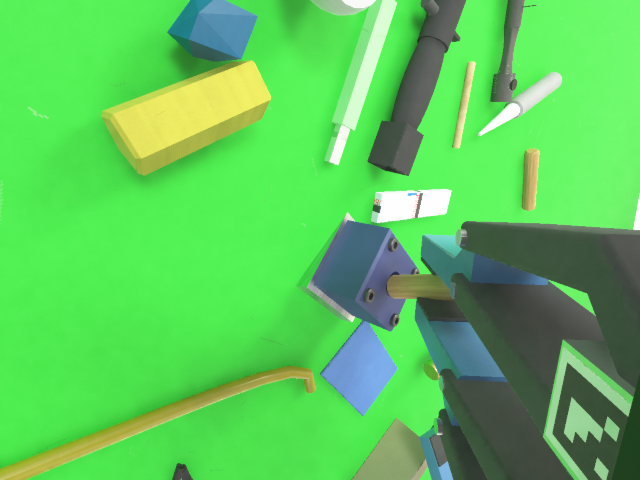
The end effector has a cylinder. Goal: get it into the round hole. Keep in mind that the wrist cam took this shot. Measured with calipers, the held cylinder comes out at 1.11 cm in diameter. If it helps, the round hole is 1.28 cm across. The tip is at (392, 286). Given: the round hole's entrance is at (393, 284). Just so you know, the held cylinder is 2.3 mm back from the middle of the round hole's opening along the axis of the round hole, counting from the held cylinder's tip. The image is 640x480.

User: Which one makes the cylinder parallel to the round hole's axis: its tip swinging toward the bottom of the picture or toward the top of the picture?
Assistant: up
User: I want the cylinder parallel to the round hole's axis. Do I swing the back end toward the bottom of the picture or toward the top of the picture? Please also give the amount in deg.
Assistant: 13° down
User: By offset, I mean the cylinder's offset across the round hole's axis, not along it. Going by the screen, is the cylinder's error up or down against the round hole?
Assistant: The error is down on the screen.
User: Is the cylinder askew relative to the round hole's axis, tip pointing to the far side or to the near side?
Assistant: far side
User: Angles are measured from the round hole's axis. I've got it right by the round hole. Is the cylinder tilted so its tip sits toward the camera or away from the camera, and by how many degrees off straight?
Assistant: Tip away from the camera, 18°
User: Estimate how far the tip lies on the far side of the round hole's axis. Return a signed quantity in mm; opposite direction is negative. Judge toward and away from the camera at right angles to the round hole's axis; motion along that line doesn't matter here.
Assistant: -4.0
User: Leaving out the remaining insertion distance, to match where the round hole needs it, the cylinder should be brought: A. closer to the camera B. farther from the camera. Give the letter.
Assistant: B
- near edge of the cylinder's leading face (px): (386, 285)
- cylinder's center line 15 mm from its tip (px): (417, 286)
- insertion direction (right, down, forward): [-0.73, -0.18, 0.67]
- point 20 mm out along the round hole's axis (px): (431, 295)
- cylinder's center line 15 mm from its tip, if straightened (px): (421, 295)
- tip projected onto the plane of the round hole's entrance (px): (388, 285)
